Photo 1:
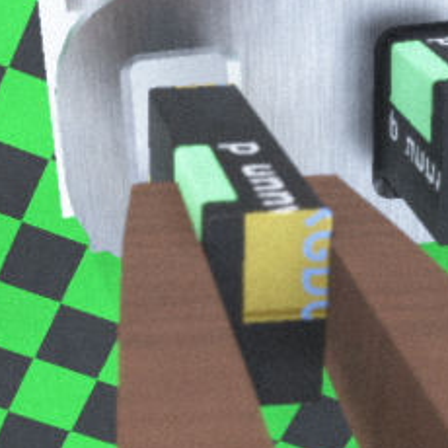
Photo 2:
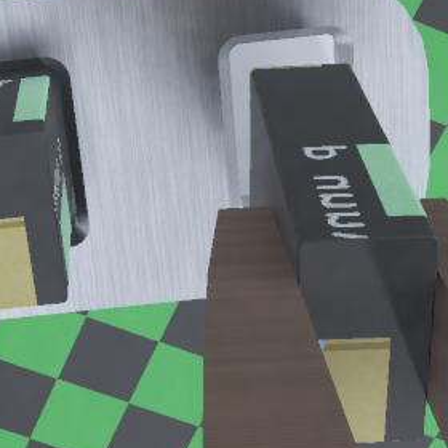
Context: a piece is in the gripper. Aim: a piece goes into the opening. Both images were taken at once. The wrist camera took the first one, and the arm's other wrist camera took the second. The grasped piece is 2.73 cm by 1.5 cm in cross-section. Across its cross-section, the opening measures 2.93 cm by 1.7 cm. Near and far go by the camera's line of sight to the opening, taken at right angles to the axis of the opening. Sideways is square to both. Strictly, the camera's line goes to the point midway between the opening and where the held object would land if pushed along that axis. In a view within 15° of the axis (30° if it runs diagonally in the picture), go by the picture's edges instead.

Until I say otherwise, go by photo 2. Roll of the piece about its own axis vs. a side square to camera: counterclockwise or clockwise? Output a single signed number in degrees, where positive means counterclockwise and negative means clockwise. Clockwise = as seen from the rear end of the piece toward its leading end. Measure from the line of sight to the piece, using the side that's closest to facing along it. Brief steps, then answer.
Across its leading end, its midline runs from (249, 150) to (348, 146)
Square to the camera, that would run from (251, 163) to (346, 133)
So it's rolled about 17° clockwise
=> -17
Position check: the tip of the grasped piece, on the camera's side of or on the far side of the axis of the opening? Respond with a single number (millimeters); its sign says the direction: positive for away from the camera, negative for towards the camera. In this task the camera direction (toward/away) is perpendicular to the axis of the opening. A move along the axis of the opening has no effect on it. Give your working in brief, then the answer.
Photo 2: leading end at (298, 148), opening at (289, 130)
Photo 1: leading end at (192, 160), opening at (184, 138)
Let g be the gap along the axis, d the offset away from photo 2's camera, and s the offset to the right in photo 2
s ≈ 0.2 mm
In photo 2 it looks 3.0 mm out along the axis: 0.4 g + 0.92 d = 3.0
In photo 1 it looks 4.1 mm out along the axis: 0.42 g - 0.91 d + 0.04 s = 4.1
Solving: g = 8.7 mm, d = -0.5 mm
=> -0.5
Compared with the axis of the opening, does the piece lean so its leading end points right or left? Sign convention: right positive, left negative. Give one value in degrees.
2
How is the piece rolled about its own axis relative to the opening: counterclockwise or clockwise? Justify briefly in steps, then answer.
Across its leading end, its midline runs from (249, 150) to (348, 146)
Matched to the opening, that would run from (249, 153) to (348, 143)
So it's rolled about 4° clockwise
=> clockwise
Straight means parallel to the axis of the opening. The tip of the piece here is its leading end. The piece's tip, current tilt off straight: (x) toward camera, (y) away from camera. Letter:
x
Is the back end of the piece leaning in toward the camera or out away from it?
away
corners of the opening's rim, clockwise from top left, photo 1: (130, 66), (228, 55), (235, 206), (142, 215)
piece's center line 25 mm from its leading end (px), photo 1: (222, 222)
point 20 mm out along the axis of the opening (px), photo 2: (311, 181)
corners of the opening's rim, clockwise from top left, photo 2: (230, 49), (339, 37), (346, 207), (242, 218)
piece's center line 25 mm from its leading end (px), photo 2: (325, 228)
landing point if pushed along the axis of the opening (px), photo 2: (289, 127)
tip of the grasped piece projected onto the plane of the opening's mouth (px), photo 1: (184, 140)
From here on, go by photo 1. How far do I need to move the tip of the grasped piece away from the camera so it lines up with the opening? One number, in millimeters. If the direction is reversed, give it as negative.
-0.5
